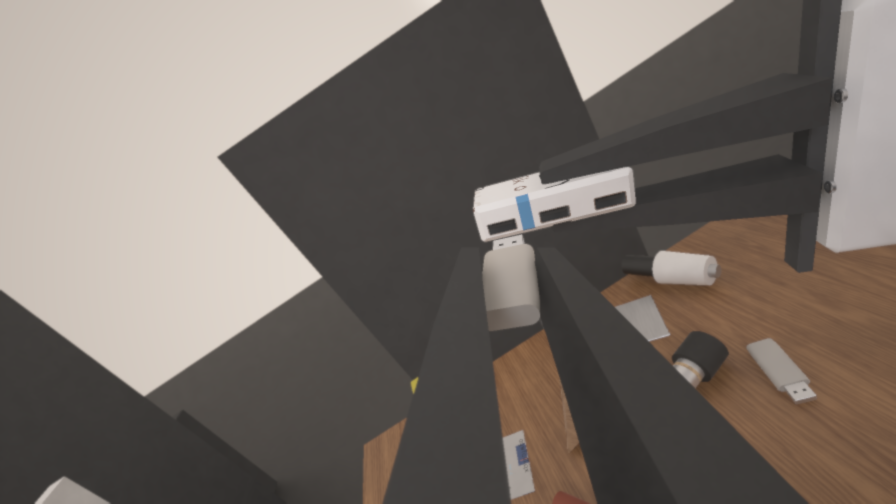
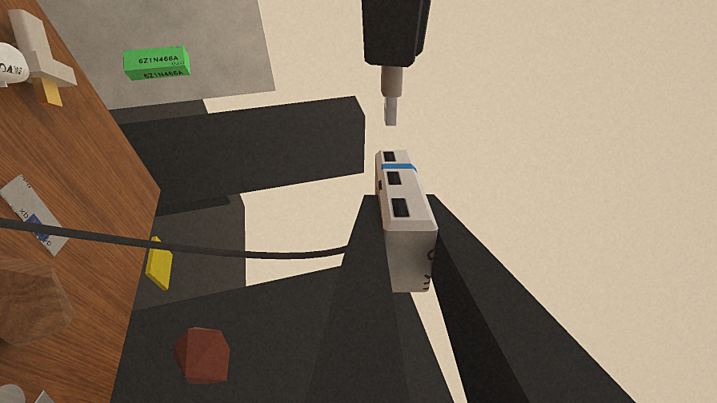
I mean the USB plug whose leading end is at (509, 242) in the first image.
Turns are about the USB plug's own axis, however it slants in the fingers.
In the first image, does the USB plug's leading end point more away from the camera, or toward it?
Away
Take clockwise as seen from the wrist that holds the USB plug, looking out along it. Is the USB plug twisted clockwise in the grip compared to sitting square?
No
